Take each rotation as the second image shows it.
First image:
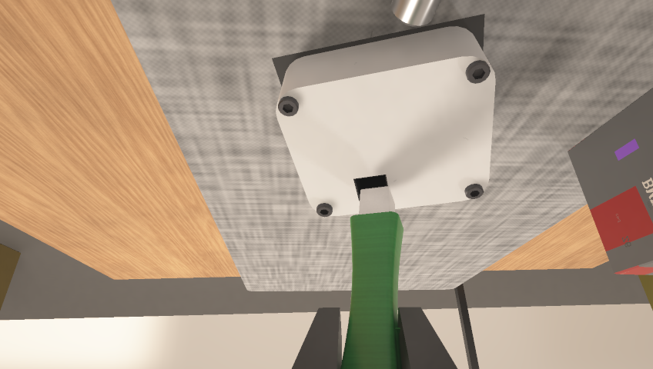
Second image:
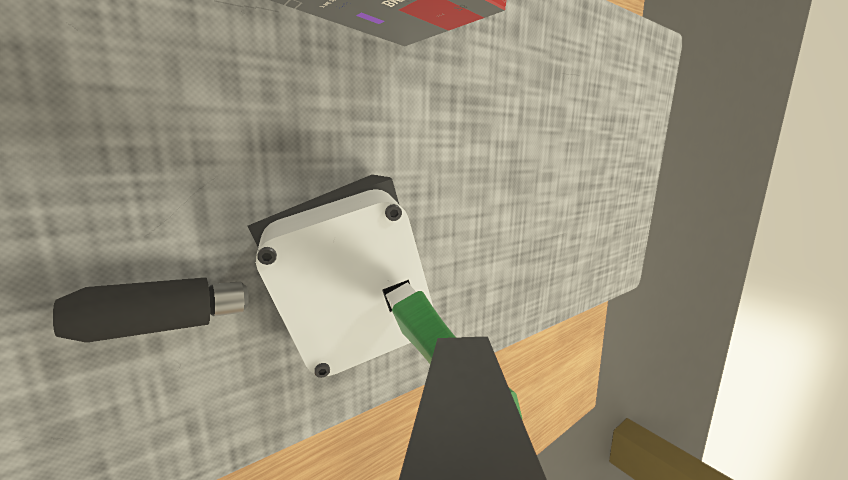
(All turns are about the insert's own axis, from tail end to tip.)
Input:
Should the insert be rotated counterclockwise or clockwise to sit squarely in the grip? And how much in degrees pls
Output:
clockwise, 15°

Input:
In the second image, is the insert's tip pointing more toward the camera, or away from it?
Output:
away

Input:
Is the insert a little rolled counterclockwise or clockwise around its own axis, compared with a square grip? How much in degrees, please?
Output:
counterclockwise, 15°
